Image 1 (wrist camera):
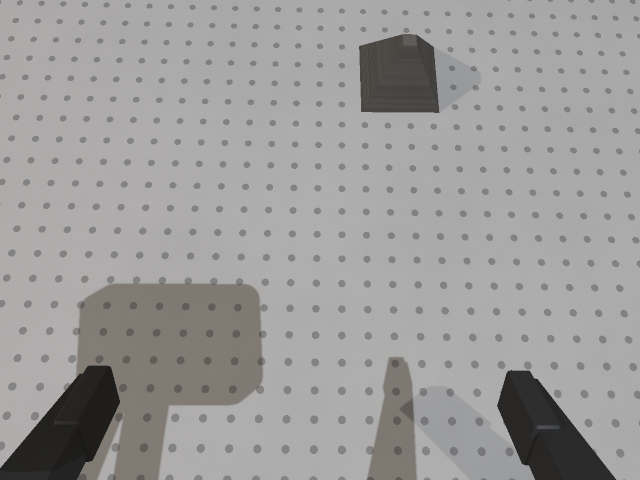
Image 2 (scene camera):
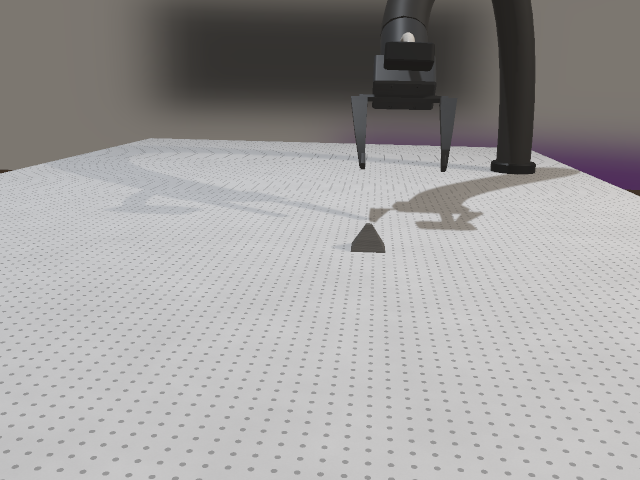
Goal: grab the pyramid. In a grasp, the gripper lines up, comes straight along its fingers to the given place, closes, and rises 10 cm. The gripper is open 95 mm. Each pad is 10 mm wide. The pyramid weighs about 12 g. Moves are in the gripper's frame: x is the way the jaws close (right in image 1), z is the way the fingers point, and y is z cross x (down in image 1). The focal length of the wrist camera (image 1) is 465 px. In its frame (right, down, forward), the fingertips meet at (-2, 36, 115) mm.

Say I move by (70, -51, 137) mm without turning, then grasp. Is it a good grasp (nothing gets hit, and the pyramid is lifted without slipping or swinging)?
No

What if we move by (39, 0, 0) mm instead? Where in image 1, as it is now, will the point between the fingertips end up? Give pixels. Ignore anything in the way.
(466, 387)
